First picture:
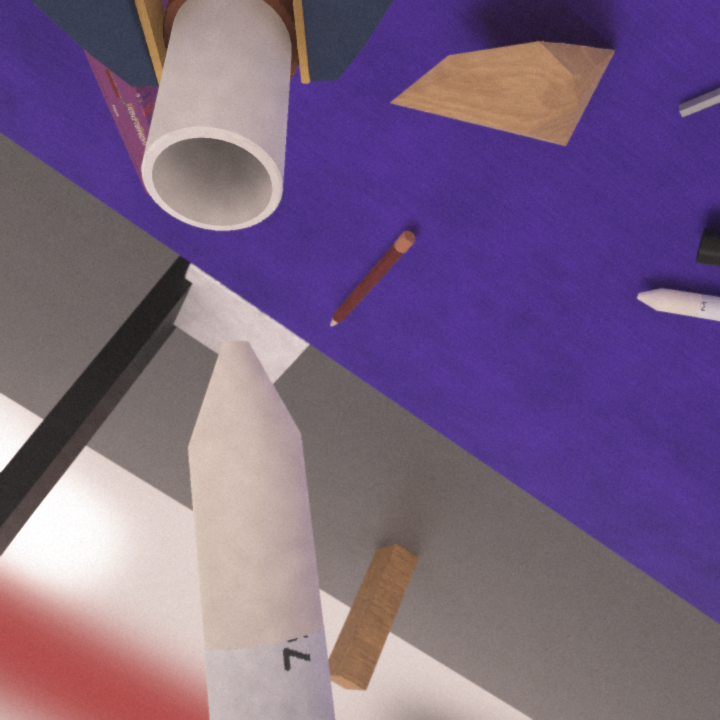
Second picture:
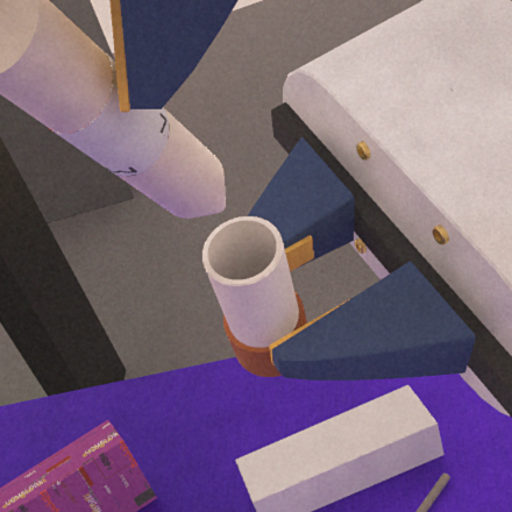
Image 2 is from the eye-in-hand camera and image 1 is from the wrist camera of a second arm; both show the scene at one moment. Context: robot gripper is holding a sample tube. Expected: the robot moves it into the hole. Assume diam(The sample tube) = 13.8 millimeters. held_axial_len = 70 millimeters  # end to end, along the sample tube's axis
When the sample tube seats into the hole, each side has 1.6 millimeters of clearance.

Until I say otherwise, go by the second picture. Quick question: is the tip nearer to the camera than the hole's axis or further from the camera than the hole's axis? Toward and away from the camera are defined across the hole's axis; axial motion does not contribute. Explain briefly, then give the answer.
The second picture: tip at (218, 205), hole at (241, 249)
The first picture: tip at (235, 344), hole at (213, 185)
Let g be the gap along the axis, d the offset away from the second picture's camera, and s the offset to the right in the second picture
s ≈ -1.8 mm
In the second picture it looks 10.3 mm out along the axis: 0.58 g + 0.81 d + 0.01 s = 10.3
In the first picture it looks 5.5 mm across the axis (right is positive): -1.0 d - 0.05 s = 5.5
Solving: g = 25.3 mm, d = -5.4 mm
So: Nearer

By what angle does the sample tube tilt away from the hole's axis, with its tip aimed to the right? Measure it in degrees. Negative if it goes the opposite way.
+16

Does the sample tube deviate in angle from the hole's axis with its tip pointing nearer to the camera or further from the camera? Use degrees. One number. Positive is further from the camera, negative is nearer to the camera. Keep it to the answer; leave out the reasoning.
+12
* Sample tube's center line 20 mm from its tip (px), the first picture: (251, 503)
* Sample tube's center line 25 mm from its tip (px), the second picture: (161, 159)
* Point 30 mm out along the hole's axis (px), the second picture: (215, 167)
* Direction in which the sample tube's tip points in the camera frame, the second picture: [0.44, 0.09, 0.90]
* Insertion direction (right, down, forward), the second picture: [0.23, 0.37, 0.90]
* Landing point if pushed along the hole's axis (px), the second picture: (240, 270)
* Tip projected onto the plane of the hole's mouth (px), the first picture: (249, 200)
